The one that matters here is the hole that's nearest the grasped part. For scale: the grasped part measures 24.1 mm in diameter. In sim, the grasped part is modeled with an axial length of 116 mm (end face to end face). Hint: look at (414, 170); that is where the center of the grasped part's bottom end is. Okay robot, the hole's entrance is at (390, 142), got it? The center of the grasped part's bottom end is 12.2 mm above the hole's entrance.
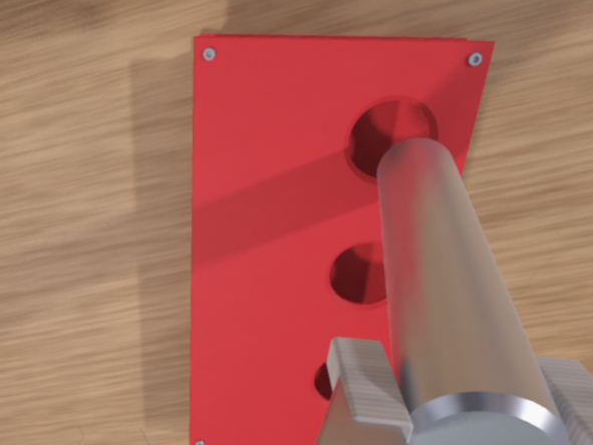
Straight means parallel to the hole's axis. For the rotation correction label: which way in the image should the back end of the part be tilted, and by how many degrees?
Right, 9.9°

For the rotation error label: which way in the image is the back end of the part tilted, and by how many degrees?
Left, 9.9°

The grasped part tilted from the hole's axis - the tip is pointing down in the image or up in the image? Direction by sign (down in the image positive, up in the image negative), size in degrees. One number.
-6.8

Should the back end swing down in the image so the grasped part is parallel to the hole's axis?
No

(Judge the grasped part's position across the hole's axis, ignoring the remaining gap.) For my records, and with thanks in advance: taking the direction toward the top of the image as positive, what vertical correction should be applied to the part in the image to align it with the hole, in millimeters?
+7 mm

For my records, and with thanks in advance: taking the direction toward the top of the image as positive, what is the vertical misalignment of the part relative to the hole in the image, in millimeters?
-7 mm

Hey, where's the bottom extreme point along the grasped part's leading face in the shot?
(408, 196)

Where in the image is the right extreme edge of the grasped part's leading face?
(445, 172)

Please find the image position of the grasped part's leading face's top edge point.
(420, 141)

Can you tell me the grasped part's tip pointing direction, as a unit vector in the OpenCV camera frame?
[0.26, -0.52, 0.81]

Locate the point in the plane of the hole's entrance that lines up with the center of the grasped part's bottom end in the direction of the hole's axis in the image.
(404, 160)

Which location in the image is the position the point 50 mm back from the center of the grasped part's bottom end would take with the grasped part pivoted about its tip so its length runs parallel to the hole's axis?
(472, 225)
